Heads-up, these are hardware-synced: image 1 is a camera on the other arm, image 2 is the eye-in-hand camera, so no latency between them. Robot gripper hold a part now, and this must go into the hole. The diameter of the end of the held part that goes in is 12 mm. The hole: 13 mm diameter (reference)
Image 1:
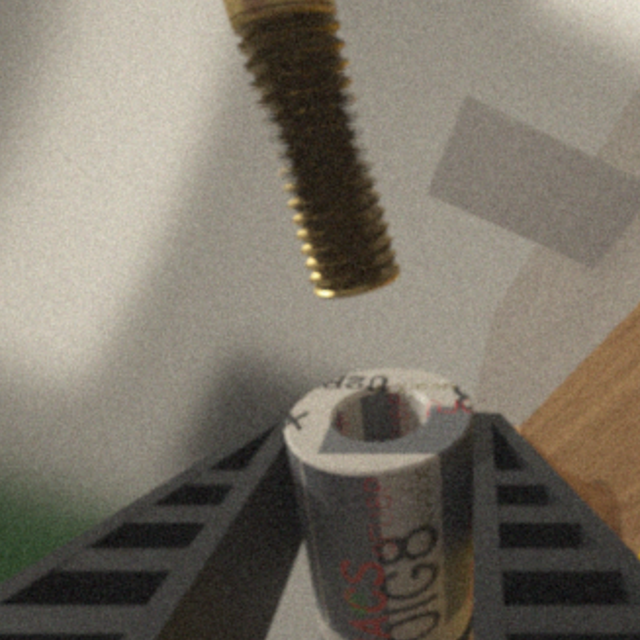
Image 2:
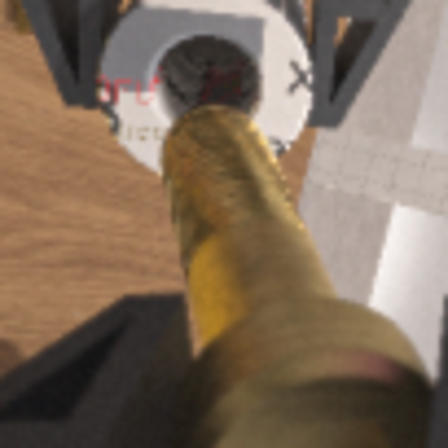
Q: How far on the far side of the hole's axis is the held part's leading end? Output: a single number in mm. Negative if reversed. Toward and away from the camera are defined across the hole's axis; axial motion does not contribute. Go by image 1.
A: 2.7

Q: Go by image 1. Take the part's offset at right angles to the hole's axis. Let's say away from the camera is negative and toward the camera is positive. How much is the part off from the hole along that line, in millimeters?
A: -2.7 mm

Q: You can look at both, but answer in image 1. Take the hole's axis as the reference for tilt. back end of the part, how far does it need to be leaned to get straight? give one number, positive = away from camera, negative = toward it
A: -4°

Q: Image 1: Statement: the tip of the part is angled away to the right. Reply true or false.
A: true
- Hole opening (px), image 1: (381, 411)
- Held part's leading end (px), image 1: (358, 283)
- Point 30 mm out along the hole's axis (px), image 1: (363, 200)
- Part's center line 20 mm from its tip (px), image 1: (314, 125)
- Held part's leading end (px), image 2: (213, 152)
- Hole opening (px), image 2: (205, 86)
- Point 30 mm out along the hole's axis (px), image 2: (186, 165)
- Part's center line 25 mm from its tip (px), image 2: (245, 248)
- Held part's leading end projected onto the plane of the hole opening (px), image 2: (221, 105)
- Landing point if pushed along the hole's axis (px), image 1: (369, 402)

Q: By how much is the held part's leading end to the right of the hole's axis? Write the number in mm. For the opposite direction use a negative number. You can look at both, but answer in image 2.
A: 2.4
